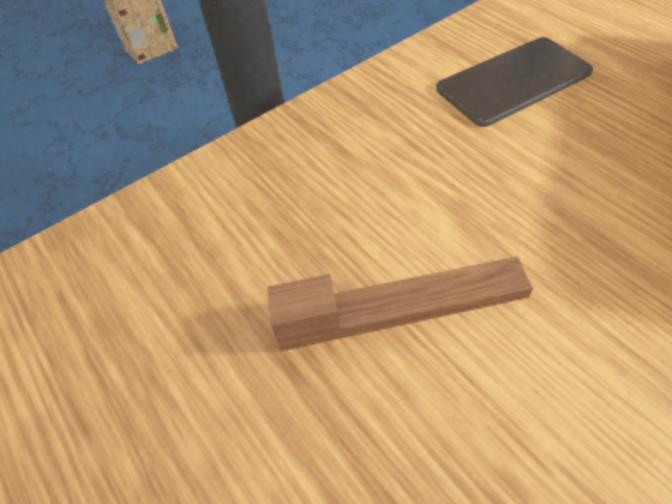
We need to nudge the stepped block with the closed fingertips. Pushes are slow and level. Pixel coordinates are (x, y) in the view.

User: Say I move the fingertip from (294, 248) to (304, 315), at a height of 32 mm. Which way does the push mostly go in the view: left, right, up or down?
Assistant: down

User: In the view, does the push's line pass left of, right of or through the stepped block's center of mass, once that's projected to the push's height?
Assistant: Left of it

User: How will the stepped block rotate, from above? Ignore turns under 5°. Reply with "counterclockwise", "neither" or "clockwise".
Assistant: counterclockwise
